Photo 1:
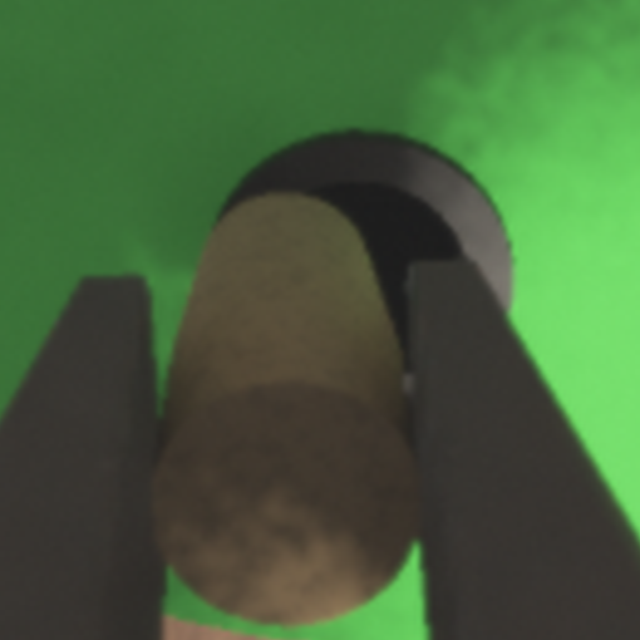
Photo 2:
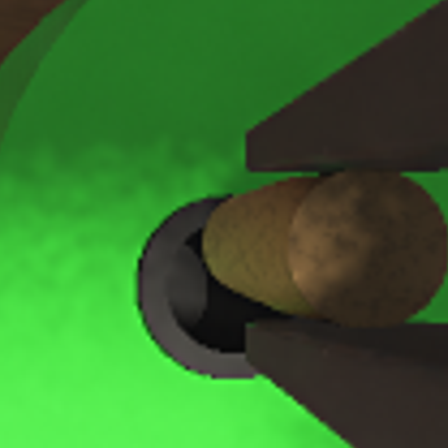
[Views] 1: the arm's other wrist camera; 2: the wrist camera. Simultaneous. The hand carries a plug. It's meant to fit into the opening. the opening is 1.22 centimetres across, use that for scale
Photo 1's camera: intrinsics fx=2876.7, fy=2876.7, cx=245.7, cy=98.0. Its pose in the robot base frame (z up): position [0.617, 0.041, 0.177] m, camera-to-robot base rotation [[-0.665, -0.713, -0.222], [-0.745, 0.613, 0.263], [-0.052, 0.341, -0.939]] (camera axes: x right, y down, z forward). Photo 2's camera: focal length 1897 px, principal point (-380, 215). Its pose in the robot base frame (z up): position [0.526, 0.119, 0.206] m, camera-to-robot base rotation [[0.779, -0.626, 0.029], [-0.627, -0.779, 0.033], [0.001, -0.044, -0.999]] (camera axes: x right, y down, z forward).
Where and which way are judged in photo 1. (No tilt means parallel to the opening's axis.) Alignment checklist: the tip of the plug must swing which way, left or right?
right

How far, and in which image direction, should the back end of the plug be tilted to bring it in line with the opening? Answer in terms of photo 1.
3° to the left

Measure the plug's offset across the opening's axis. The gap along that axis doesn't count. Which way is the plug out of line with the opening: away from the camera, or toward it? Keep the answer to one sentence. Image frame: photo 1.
It is out of line toward the camera.

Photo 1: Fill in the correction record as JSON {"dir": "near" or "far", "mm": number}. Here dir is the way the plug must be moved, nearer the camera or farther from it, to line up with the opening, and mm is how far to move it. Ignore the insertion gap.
{"dir": "far", "mm": 1.0}
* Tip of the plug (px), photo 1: (284, 271)
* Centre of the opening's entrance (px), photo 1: (359, 284)
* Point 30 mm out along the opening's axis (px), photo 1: (349, 551)
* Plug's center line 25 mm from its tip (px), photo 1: (287, 487)
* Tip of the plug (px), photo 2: (252, 243)
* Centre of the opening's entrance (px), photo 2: (232, 287)
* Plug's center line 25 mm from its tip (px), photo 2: (360, 248)
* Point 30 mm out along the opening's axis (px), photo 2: (360, 284)
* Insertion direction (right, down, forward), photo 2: [0.00, 0.04, 1.00]
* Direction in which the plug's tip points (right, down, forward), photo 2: [0.00, 0.00, 1.00]
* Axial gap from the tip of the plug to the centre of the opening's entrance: 1.4 mm
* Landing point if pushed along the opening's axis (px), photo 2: (247, 243)
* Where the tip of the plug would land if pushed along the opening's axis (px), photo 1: (285, 261)
